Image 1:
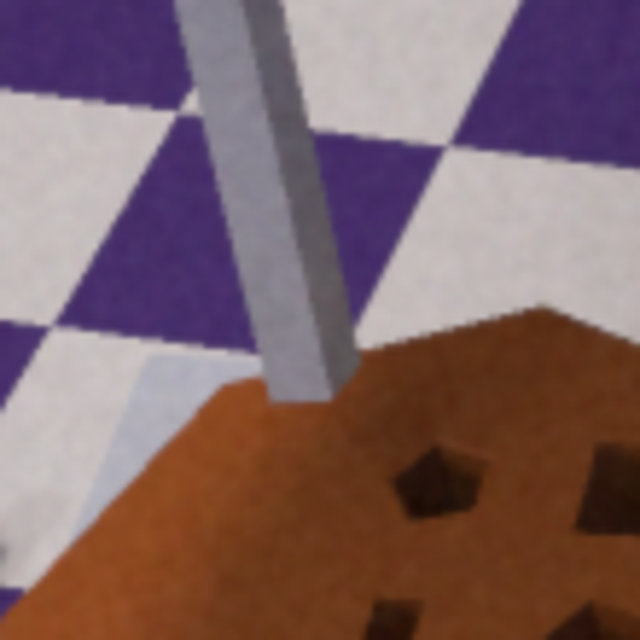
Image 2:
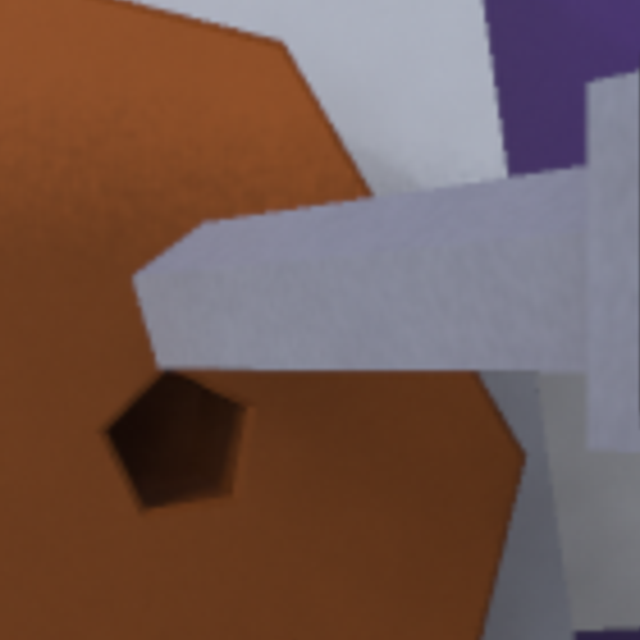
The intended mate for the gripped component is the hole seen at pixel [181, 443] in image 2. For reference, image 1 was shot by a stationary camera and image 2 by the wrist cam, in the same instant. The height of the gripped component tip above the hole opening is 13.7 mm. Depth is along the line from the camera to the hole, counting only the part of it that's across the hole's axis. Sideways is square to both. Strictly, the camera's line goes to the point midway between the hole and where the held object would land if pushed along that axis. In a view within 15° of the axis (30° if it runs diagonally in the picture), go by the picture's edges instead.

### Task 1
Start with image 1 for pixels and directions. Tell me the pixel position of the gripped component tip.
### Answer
(310, 381)

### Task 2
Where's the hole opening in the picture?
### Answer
(439, 479)

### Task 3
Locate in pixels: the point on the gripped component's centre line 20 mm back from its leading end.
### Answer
(270, 207)

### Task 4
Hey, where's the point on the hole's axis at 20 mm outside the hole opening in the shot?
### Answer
(396, 347)

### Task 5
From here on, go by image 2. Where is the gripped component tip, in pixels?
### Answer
(199, 303)

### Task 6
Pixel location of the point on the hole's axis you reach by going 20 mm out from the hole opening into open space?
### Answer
(234, 475)

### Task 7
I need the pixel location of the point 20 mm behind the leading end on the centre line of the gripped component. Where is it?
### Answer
(343, 294)

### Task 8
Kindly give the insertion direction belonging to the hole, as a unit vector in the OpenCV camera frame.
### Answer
[-0.11, -0.01, 0.99]

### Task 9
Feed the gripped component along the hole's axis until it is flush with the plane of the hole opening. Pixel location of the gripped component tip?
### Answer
(166, 296)

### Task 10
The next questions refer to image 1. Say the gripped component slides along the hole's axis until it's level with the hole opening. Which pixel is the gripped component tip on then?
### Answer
(343, 470)

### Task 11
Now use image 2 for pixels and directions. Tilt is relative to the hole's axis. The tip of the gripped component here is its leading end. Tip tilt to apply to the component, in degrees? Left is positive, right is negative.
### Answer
-13°

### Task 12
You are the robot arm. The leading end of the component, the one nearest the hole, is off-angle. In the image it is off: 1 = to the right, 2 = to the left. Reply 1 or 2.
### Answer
2

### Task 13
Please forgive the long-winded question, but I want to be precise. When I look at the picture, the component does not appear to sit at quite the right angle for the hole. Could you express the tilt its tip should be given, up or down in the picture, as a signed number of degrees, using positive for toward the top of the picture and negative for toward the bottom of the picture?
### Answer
+3°

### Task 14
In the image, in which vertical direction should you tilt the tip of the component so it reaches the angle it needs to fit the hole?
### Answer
Up

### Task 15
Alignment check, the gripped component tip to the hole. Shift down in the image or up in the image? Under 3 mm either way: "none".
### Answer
down

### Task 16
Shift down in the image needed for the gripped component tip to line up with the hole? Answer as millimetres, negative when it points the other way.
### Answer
9.8

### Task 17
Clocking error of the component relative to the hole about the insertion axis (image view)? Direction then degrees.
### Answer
CW 10 deg

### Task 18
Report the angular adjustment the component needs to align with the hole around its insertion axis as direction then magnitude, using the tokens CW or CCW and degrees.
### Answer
CCW 10
